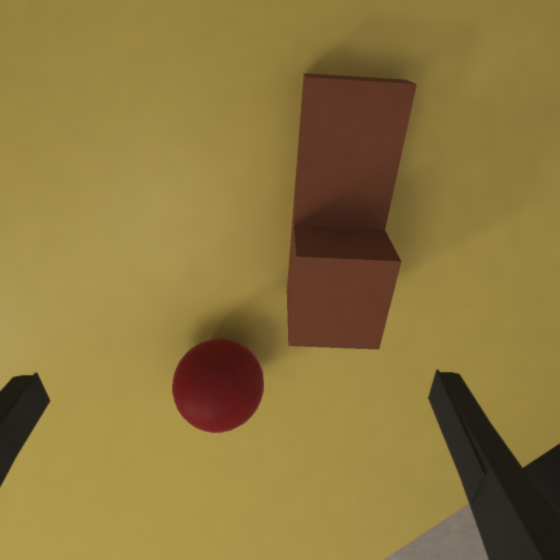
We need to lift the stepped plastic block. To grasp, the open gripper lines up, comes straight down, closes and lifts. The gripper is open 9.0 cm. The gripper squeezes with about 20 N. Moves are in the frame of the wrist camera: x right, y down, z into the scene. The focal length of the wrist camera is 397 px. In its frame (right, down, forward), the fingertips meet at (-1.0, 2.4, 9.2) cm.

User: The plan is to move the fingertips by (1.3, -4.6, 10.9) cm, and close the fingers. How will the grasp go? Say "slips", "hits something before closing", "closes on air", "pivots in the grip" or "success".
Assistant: hits something before closing

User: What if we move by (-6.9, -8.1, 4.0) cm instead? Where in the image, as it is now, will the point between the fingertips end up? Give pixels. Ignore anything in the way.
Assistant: (42, 110)

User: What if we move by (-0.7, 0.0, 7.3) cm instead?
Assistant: (240, 338)

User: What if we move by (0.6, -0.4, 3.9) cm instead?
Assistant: (268, 340)

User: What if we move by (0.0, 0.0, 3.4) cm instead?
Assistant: (249, 357)

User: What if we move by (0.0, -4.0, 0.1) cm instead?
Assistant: (238, 212)

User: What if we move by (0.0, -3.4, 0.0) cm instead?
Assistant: (239, 238)

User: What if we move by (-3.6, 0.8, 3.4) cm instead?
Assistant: (137, 382)

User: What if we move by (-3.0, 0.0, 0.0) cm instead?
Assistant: (110, 385)
